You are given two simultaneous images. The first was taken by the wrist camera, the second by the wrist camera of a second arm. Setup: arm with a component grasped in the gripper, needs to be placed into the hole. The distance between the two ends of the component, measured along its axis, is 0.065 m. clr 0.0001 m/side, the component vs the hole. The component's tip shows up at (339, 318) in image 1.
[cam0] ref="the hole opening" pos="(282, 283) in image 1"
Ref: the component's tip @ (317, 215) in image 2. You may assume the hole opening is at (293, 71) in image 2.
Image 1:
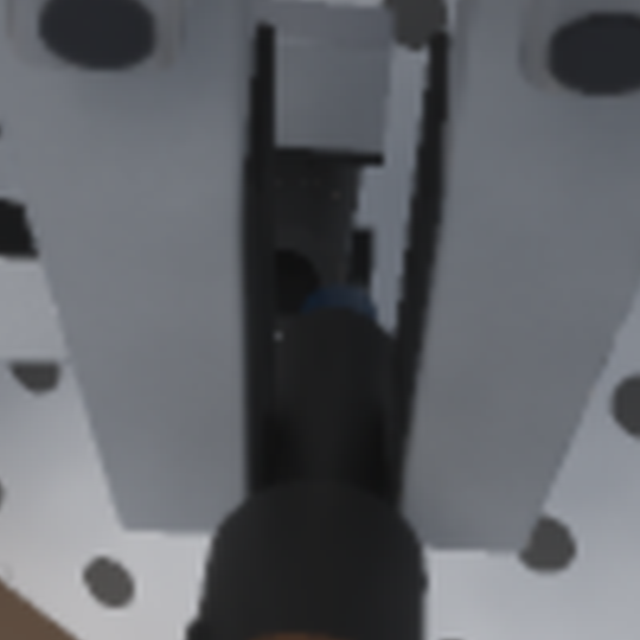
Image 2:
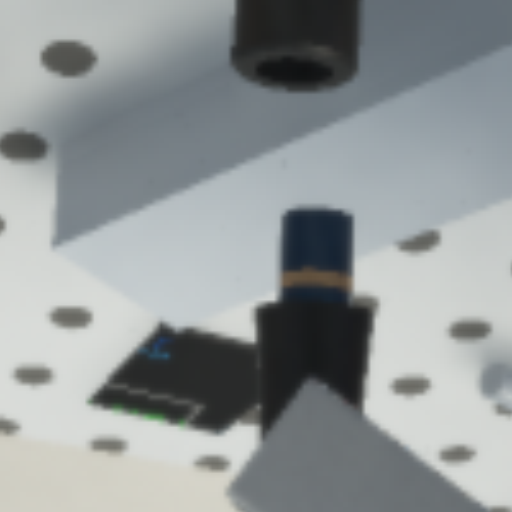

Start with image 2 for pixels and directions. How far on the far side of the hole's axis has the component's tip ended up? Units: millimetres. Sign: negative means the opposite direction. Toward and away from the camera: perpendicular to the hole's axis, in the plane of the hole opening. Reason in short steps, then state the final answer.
Image 2: tip at (317, 215), hole at (293, 71)
Image 1: tip at (339, 318), hole at (282, 283)
Let g be the gap along the axis, d the offset away from image 2's camera, and s the offset to the right in image 2
s ≈ 2.5 mm
In image 2 it looks 10.9 mm out along the axis: 0.94 g + 0.35 d = 10.9
In image 1 it looks 4.7 mm across the axis (right is positive): 0.99 d - 0.15 s = 4.7
Solving: g = 9.7 mm, d = 5.1 mm
Final answer: 5.1
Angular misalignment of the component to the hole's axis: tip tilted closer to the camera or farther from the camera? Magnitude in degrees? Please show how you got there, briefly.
Tip at (317, 215)
10 mm back along its center line: (313, 346)
If it were straight, that would be at (310, 345)
The difference has a component of 0.8 px farther from the camera
At about 2.53 px/mm, that's 0.8 / 2.53 = 0.3 mm
Its back end leans asin(0.3 / 10) = 2° that way, so its tip points closer to the camera
Final answer: closer, 2°
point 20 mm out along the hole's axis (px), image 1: (254, 413)
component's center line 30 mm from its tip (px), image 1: (319, 541)
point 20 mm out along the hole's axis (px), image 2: (276, 332)
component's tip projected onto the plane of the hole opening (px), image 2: (324, 96)
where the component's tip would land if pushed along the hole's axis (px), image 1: (349, 258)
